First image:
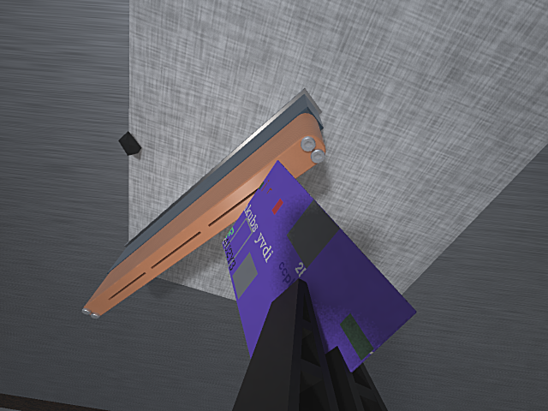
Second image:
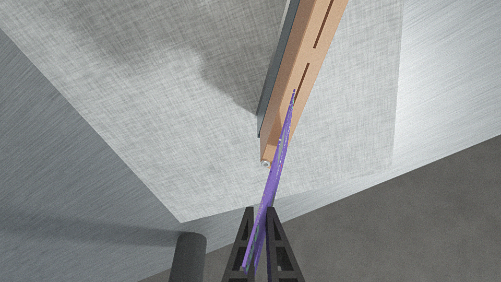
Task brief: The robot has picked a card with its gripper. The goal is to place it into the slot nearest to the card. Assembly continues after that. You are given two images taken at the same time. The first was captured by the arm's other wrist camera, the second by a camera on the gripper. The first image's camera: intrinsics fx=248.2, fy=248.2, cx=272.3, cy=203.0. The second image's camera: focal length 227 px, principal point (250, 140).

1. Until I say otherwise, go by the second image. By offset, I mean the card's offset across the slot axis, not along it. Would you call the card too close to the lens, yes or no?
No
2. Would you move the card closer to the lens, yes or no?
Yes
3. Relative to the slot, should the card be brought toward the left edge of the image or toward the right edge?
It should be brought toward the right edge.
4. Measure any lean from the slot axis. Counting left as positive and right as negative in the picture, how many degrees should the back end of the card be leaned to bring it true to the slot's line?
-20°
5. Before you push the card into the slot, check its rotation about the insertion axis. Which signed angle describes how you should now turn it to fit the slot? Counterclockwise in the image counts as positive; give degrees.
-13°
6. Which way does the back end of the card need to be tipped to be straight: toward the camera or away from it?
The back end needs to be tipped toward the camera.
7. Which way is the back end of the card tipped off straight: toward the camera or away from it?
The back end is tipped away from the camera.
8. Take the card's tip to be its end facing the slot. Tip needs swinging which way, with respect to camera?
Away from the camera.
